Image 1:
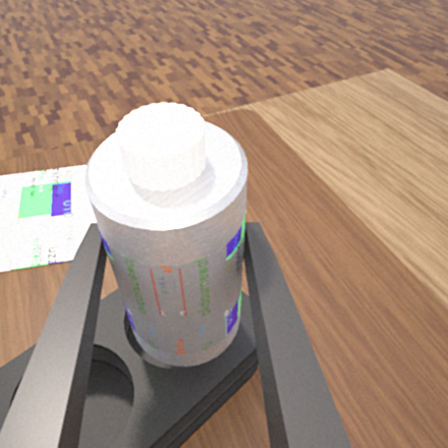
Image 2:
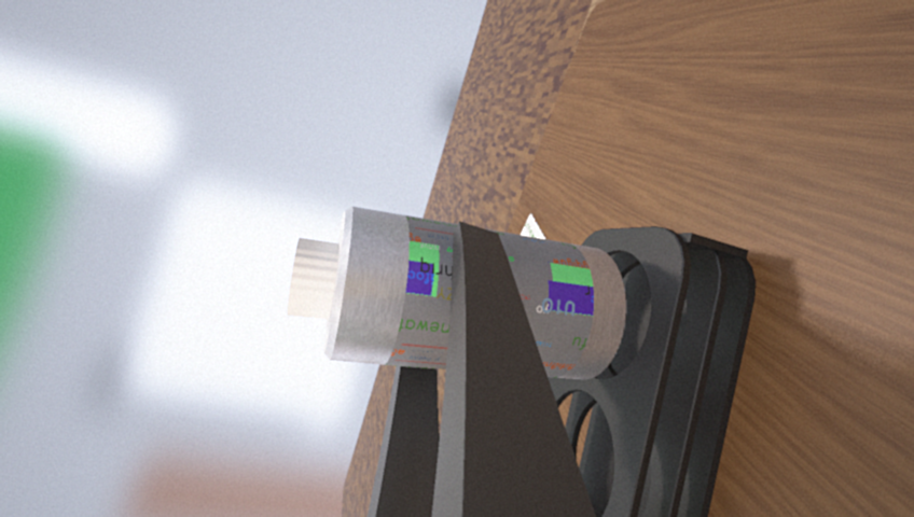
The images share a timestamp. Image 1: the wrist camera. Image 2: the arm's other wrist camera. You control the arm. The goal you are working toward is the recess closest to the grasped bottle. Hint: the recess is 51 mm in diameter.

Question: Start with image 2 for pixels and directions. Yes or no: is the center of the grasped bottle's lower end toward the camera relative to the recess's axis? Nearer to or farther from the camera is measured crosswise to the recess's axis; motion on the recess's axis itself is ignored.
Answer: yes
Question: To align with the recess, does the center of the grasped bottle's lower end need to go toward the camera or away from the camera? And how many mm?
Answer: away, 7.7 mm
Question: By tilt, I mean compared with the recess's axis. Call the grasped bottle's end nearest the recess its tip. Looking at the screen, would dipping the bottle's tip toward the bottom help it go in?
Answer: Yes
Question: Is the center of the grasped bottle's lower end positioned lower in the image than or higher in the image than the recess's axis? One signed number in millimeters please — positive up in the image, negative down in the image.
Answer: -1.4
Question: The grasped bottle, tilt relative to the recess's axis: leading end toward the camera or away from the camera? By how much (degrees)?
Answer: away, 1°
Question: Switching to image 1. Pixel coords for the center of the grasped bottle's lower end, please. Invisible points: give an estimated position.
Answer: (185, 314)
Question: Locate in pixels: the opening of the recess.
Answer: (177, 317)
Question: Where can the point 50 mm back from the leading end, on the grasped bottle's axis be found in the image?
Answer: (176, 246)
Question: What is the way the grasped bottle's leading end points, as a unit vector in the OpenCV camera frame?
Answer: [0.06, 0.68, 0.73]
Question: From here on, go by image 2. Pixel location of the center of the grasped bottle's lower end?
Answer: (587, 312)
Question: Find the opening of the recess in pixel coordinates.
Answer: (605, 313)
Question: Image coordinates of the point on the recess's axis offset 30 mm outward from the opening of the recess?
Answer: (536, 297)
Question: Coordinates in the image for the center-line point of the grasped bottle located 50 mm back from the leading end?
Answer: (458, 296)
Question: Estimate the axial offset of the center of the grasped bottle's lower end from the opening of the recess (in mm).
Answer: 12.6 mm
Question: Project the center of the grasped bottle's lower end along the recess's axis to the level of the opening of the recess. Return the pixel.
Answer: (616, 319)
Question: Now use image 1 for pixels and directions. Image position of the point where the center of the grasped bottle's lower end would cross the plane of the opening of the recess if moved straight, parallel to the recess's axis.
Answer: (186, 330)
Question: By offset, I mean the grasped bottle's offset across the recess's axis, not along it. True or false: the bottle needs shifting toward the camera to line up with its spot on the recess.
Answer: False
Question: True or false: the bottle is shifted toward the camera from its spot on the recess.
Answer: True
